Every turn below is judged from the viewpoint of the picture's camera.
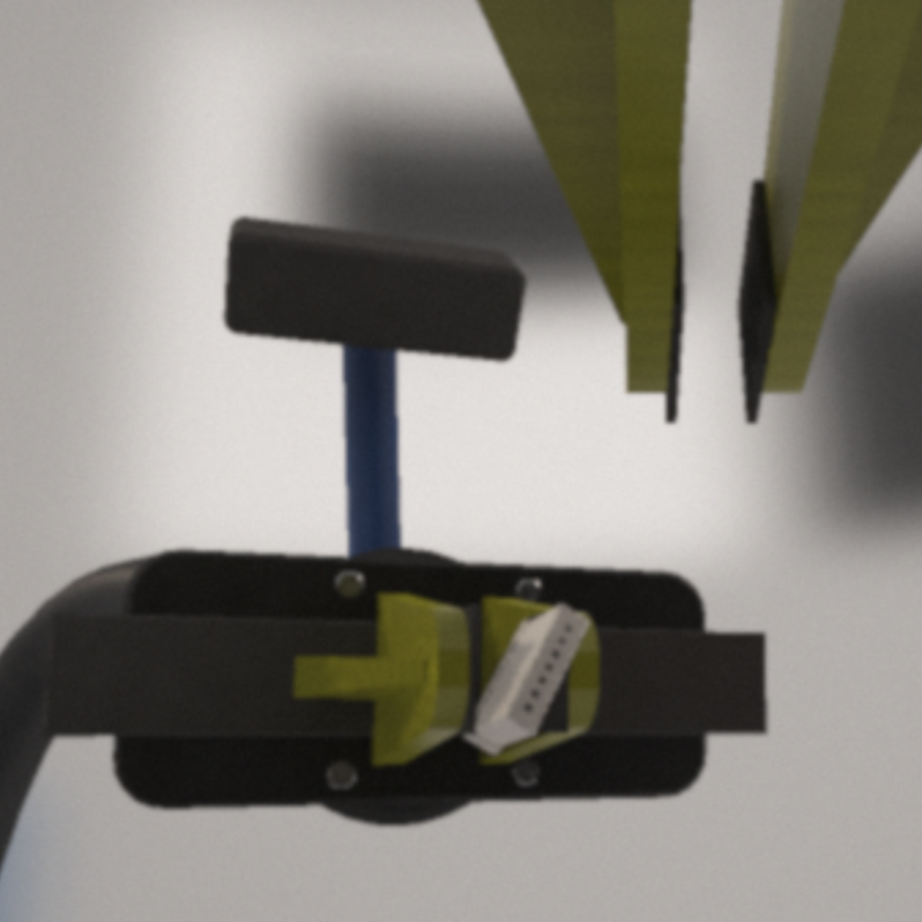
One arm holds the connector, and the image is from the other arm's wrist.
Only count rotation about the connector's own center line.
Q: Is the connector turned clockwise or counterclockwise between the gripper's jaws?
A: Clockwise

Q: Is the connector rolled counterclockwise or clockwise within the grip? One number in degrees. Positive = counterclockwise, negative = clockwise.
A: -29.0
